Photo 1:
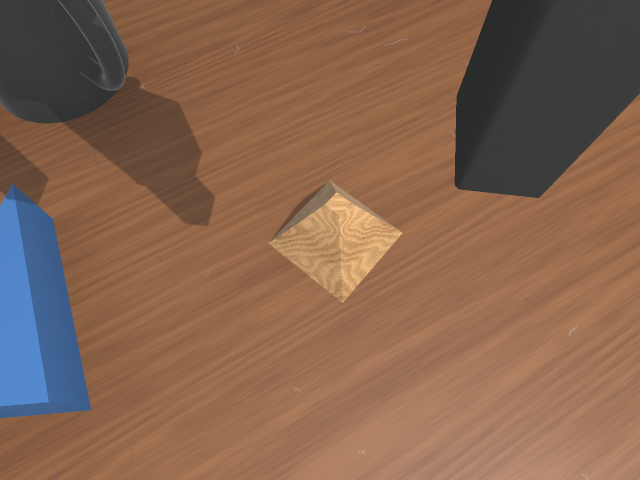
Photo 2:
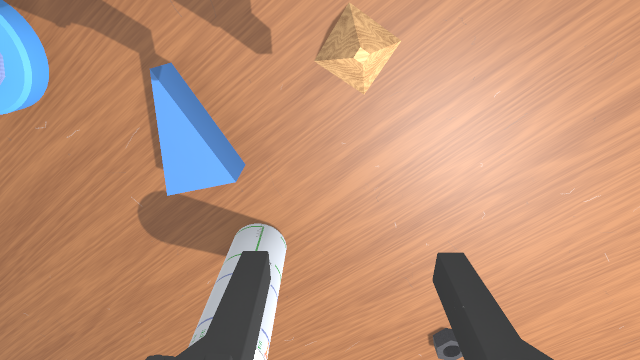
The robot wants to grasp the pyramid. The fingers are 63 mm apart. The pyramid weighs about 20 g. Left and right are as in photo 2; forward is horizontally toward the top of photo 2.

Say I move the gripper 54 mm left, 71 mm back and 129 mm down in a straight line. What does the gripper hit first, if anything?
Nothing
